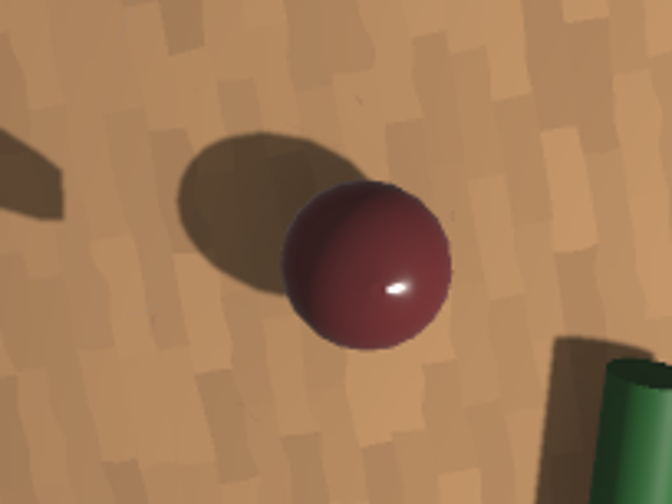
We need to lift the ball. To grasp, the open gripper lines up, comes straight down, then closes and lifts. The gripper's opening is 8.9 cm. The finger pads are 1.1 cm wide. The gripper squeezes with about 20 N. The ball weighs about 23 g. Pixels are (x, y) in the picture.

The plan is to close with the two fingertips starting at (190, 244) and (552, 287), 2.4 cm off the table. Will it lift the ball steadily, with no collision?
Yes.
